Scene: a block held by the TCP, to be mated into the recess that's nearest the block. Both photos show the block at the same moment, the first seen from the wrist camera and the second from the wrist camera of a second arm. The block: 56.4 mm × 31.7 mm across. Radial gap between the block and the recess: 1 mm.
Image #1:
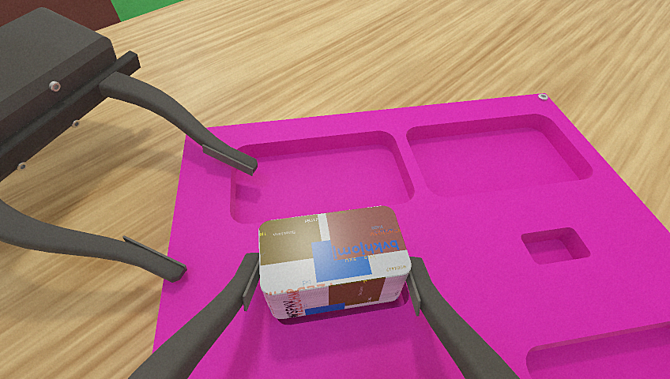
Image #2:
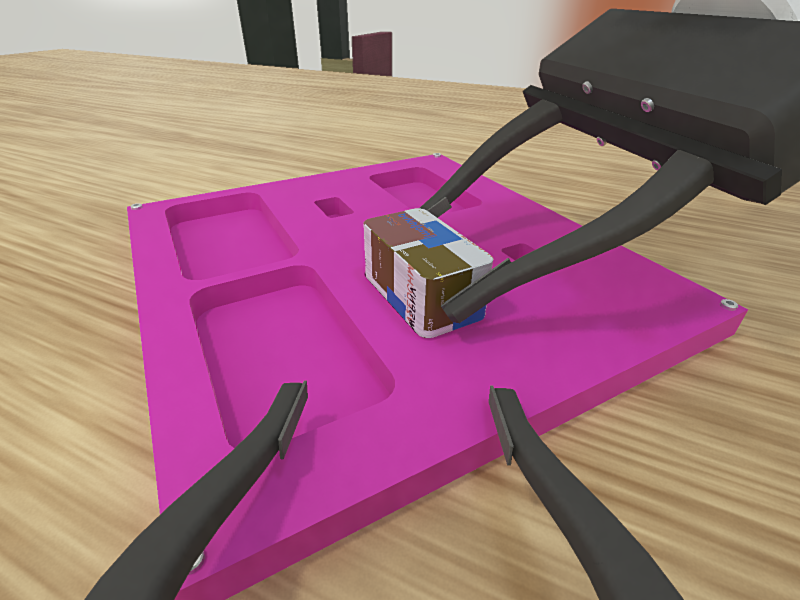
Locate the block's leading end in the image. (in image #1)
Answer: [332, 275]
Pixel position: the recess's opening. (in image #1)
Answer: [339, 278]
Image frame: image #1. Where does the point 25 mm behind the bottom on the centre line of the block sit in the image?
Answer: [332, 249]
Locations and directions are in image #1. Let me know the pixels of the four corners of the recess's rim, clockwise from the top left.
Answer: [272, 254], [391, 237], [412, 304], [276, 327]
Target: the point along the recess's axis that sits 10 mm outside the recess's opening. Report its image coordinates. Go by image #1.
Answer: [339, 268]
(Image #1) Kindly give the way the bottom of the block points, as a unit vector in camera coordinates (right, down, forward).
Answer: [-0.01, 0.61, 0.79]
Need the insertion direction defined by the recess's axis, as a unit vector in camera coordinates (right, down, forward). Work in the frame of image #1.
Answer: [-0.01, 0.62, 0.79]
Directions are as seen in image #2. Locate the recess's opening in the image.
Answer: [421, 291]
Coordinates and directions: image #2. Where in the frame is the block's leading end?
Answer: [421, 294]
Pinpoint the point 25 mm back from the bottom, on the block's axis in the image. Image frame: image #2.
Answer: [423, 244]
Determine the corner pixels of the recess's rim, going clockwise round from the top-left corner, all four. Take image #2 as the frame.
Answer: [360, 271], [420, 254], [491, 315], [422, 340]
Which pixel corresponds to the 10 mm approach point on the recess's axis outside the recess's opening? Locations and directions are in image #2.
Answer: [421, 272]
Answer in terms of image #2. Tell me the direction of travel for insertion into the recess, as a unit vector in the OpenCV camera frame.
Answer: [0.00, 0.82, 0.58]
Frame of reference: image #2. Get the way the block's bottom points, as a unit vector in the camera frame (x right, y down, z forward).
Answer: [-0.01, 0.82, 0.57]
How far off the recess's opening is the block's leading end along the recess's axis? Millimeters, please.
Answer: 1 mm
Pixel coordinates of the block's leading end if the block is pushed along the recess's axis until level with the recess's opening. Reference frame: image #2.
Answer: [421, 295]
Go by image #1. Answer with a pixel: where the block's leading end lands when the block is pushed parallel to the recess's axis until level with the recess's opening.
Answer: [332, 276]
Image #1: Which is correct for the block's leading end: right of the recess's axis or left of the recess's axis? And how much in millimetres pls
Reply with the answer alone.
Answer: Left, 3 mm
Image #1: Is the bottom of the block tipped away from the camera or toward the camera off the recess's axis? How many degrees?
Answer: Away, 0.2°
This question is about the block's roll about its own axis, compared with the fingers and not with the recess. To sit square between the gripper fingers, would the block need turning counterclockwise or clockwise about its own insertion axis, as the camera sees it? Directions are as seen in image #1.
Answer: Clockwise
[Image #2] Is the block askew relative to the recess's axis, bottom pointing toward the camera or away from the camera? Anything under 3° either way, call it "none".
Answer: none
